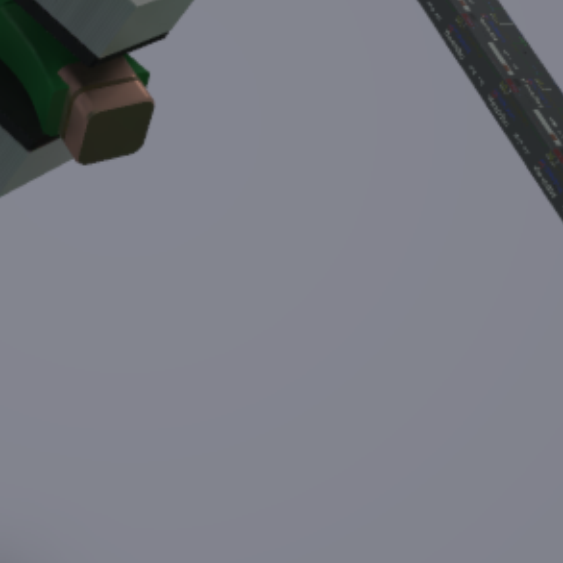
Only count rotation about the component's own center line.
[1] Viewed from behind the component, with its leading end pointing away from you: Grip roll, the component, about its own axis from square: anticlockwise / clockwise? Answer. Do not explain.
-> Clockwise

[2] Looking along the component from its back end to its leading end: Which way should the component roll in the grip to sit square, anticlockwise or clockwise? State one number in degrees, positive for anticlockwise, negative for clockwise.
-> 26
